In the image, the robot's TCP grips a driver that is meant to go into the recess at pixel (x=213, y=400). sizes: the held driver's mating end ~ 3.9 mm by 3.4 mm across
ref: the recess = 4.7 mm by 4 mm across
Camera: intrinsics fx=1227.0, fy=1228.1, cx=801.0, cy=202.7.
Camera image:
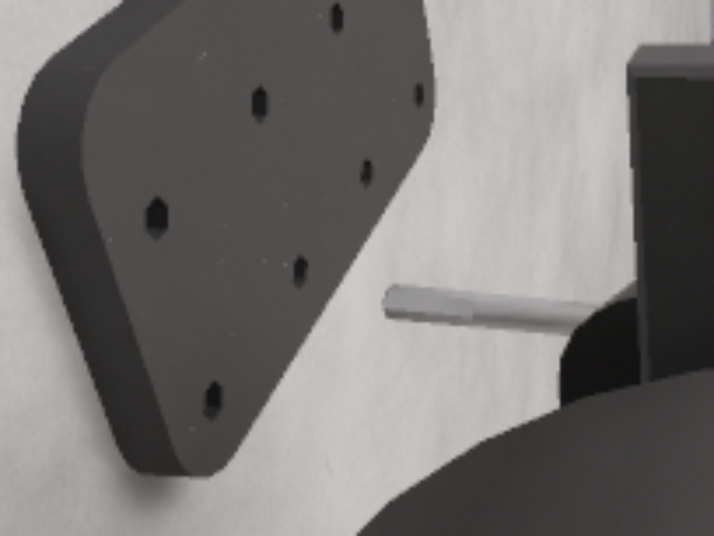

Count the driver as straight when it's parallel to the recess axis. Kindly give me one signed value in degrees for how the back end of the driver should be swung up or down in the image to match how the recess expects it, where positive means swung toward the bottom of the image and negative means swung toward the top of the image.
-2.7°
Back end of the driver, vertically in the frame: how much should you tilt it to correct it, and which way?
2.7°, up
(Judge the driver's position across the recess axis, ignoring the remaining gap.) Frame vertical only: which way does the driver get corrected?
Toward the bottom
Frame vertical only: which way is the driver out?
Toward the top
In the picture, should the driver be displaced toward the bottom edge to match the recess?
Yes
